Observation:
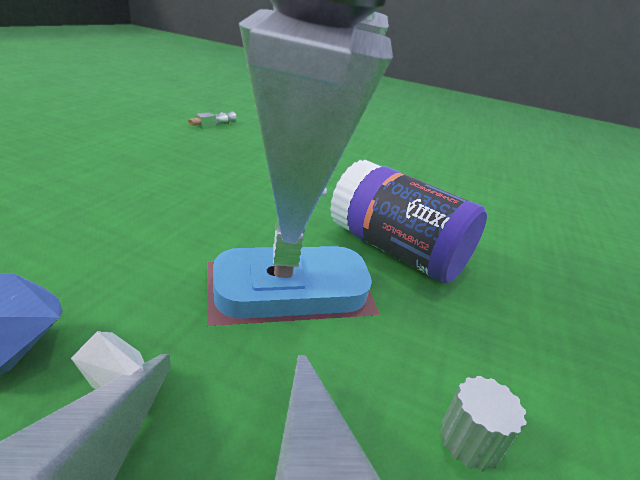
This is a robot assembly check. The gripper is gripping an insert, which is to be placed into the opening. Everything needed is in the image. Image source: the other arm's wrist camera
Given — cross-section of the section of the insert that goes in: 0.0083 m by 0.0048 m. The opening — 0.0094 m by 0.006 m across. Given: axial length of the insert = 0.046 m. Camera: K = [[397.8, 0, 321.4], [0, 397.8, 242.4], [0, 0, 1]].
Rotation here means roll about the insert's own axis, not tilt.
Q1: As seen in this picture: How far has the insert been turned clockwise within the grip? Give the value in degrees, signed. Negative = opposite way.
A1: -11

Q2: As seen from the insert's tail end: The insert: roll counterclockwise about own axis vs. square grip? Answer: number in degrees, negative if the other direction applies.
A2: 11

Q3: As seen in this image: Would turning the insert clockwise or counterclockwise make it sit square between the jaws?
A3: clockwise

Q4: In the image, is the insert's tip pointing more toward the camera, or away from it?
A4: away
